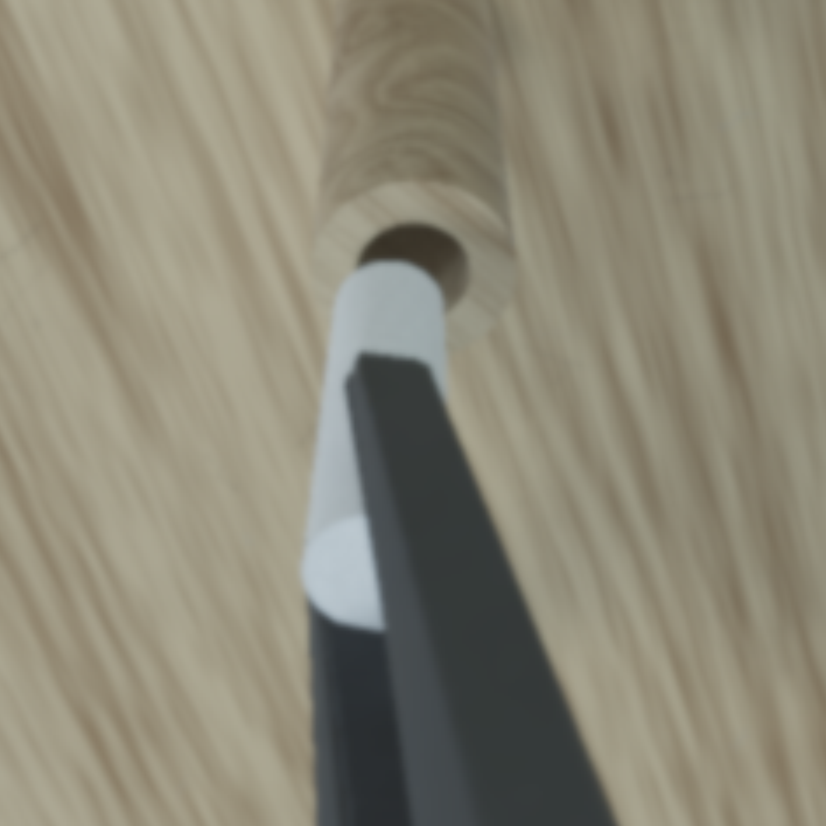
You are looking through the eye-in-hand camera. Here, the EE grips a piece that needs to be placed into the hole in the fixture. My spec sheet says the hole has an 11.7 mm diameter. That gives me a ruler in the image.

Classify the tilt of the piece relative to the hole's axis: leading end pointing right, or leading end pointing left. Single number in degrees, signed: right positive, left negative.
1
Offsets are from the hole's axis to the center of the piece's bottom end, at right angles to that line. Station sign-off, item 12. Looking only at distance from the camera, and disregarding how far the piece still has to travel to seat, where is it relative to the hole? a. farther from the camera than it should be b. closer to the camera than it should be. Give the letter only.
b
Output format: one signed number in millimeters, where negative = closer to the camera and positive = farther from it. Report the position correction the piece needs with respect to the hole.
2.6
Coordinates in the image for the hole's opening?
(412, 273)
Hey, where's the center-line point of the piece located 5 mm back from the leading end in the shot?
(387, 336)
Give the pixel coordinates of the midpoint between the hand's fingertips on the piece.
(362, 445)
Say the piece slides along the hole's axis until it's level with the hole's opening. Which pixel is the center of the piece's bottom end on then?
(389, 251)
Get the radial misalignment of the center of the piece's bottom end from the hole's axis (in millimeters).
3.5
